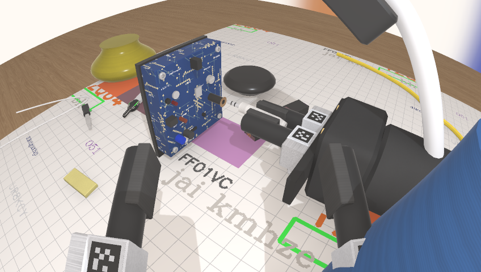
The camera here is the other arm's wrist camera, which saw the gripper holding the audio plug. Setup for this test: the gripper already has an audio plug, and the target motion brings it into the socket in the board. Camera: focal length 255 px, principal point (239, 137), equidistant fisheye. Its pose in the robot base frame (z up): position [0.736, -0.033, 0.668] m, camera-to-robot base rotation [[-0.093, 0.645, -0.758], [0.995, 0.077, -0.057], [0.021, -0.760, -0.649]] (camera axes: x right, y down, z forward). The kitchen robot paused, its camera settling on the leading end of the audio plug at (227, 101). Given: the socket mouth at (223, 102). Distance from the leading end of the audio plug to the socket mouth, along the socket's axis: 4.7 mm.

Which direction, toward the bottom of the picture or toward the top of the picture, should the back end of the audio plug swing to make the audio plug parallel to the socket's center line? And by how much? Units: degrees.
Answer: 1 degree up
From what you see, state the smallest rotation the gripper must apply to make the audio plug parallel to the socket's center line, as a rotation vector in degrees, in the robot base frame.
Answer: [1, -1, 0]
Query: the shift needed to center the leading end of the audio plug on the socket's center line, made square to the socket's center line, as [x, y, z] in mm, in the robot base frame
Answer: [0.2, -0.1, -2.4]
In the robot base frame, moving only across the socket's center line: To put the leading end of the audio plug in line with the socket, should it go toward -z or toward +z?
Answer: -z
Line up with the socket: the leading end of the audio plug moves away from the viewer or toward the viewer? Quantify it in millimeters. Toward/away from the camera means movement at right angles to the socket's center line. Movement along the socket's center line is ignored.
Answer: 1 mm away
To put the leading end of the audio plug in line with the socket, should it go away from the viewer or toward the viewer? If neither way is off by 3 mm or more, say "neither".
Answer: neither
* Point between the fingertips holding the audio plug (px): (253, 114)
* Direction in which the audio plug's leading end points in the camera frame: [-0.82, -0.40, 0.41]
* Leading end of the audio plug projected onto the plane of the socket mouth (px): (223, 99)
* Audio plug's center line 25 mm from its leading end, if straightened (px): (252, 111)
